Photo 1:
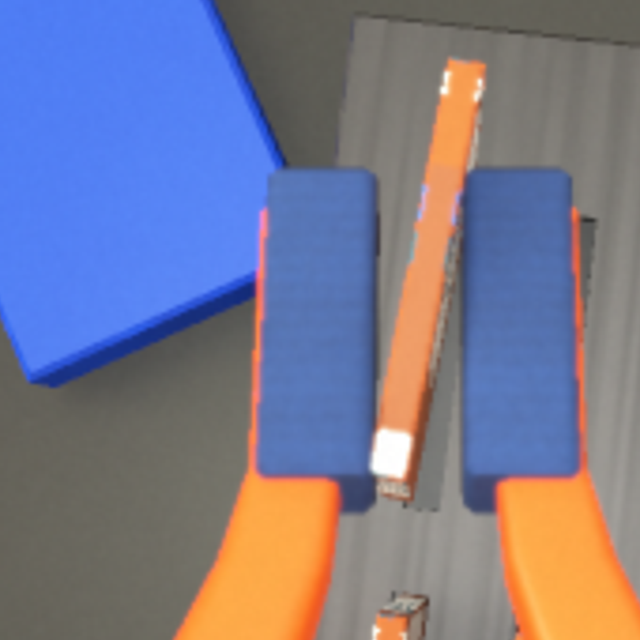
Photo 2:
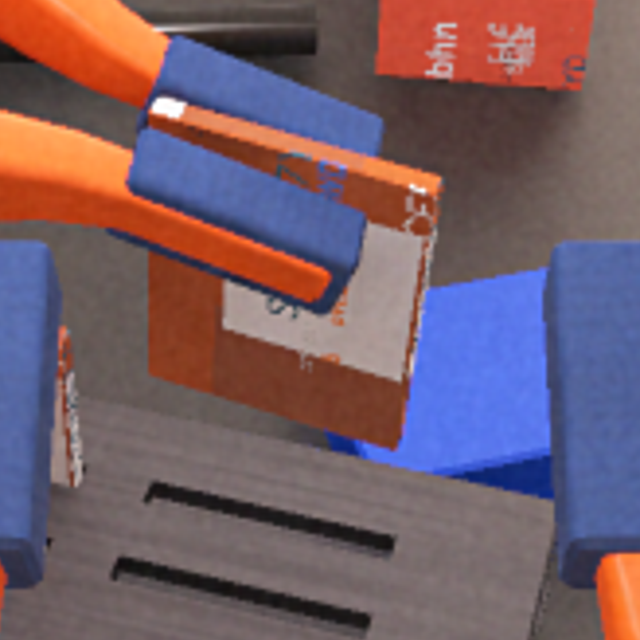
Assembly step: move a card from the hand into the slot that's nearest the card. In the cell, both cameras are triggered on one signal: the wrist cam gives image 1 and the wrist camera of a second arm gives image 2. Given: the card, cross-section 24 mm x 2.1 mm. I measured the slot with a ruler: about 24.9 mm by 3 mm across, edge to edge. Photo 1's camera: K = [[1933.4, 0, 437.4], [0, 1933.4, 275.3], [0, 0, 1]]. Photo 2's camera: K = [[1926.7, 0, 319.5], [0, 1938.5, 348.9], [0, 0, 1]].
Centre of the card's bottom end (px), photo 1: (429, 335)
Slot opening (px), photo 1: (440, 354)
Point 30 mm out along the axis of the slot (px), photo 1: (417, 323)
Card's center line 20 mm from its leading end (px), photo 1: (428, 295)
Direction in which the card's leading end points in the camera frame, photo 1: [0.00, 0.15, 0.99]
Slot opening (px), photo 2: (269, 519)
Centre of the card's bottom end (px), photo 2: (274, 406)
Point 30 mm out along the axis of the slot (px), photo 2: (273, 293)
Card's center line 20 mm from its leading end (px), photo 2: (286, 251)
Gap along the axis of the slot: 16.0 mm
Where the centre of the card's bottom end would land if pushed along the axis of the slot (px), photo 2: (271, 520)
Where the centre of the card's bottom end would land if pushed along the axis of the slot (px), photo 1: (440, 351)

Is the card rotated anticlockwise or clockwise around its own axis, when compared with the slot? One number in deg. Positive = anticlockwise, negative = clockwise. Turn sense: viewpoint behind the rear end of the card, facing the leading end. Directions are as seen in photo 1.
-3.6

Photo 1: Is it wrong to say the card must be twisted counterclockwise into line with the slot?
No

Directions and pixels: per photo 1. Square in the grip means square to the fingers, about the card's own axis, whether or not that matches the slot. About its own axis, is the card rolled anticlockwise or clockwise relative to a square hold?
Clockwise

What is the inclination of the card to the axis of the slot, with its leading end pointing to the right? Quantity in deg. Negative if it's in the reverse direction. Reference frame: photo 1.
-2.9

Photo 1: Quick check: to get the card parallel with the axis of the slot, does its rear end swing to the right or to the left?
Left

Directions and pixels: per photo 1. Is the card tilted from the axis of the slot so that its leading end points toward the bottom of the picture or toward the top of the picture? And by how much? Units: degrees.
2.6 deg down
